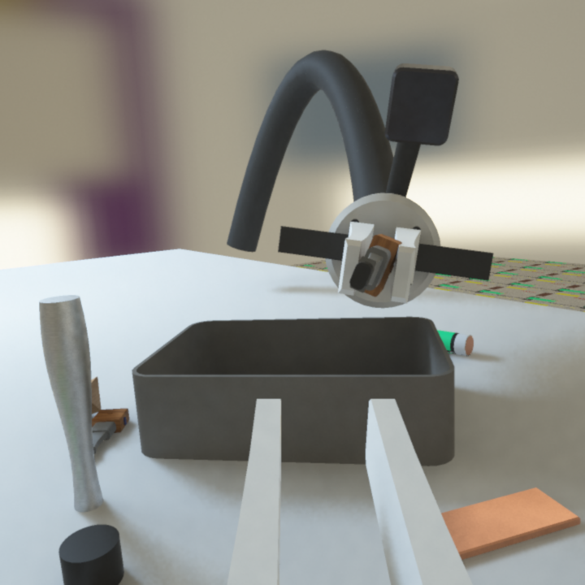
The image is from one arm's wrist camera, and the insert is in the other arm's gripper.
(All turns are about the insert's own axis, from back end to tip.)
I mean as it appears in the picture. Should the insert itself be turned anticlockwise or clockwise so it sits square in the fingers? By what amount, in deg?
14 deg anticlockwise
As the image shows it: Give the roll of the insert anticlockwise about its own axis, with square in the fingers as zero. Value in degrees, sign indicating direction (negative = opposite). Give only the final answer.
-14
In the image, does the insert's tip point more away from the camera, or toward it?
Toward
